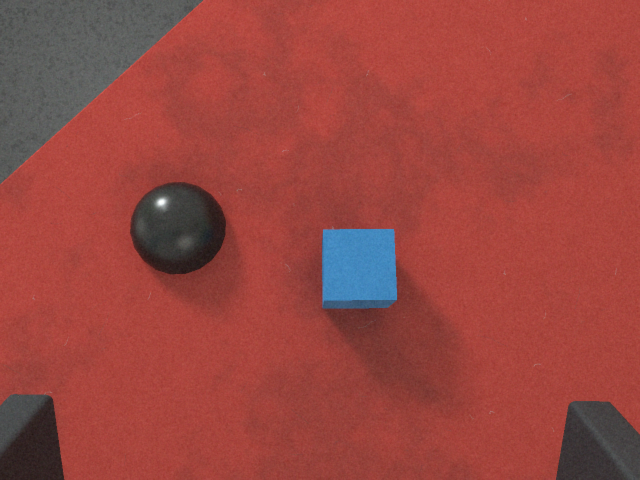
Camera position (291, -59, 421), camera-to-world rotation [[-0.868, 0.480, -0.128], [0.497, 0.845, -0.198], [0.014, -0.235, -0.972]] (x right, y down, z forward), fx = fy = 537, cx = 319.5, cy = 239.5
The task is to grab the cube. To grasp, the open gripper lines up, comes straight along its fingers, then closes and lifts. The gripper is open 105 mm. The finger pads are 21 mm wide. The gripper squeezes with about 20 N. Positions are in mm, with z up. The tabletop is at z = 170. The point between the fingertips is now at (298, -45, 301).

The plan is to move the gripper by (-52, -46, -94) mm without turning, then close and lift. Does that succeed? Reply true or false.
false

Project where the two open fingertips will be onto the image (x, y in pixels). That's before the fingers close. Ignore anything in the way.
(237, 242) and (493, 246)

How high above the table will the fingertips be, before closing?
37 mm
